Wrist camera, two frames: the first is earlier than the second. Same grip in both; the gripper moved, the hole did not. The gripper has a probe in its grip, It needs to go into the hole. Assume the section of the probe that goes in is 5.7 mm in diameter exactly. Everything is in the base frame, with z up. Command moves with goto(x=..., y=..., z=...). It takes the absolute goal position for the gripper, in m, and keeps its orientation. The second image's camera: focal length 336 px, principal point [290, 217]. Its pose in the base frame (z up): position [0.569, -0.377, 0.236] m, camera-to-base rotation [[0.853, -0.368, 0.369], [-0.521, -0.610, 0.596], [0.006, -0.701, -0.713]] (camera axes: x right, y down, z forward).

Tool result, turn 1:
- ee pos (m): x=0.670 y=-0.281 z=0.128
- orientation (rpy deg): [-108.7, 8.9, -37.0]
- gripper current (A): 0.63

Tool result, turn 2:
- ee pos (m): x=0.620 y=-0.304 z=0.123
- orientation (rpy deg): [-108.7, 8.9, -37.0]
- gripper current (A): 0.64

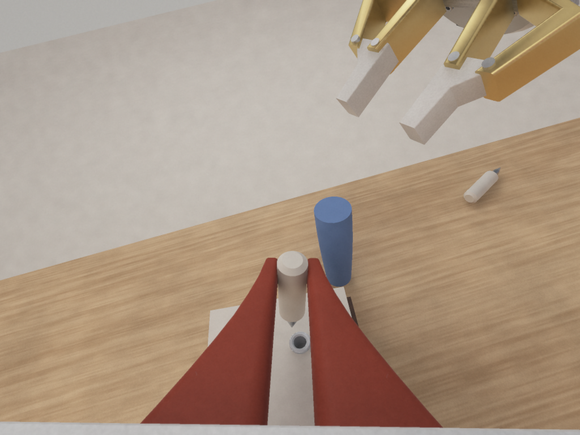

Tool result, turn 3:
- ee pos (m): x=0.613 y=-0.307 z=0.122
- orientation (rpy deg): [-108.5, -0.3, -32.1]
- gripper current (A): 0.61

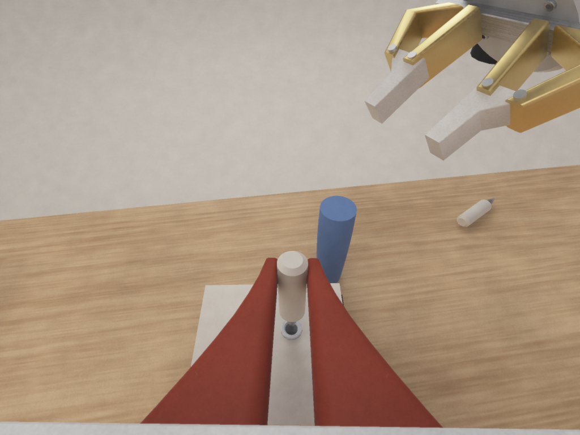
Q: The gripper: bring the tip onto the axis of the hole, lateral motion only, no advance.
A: goto(x=0.613, y=-0.307, z=0.122)
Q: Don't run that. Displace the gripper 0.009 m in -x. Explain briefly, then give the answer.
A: Now at x=0.613 y=-0.307 z=0.122
Move by x=-0.009 y=0.000 z=0.000
x: 0.613 - 0.009 = 0.604
y: -0.307 + 0.000 = -0.307
z: 0.122 + 0.000 = 0.122
=> goto(x=0.604, y=-0.307, z=0.122)
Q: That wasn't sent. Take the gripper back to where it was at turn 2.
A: goto(x=0.620, y=-0.304, z=0.123)
